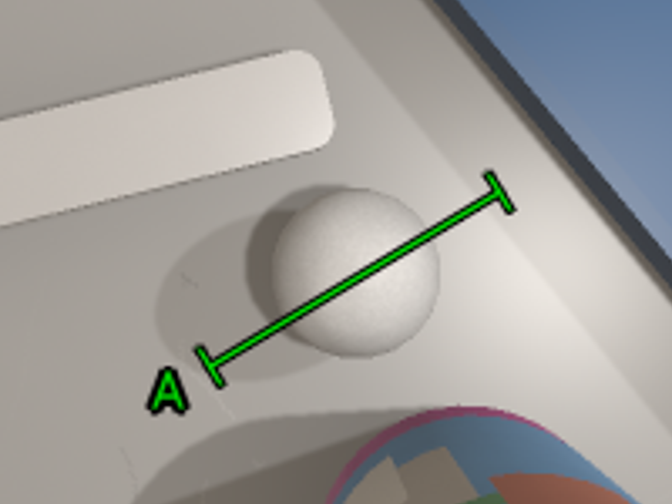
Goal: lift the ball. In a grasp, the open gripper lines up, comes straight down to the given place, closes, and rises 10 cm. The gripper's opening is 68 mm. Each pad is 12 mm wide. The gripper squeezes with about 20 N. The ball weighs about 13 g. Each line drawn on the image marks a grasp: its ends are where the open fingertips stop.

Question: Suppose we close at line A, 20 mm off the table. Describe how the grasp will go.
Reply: It's held firmly, and lifts cleanly.
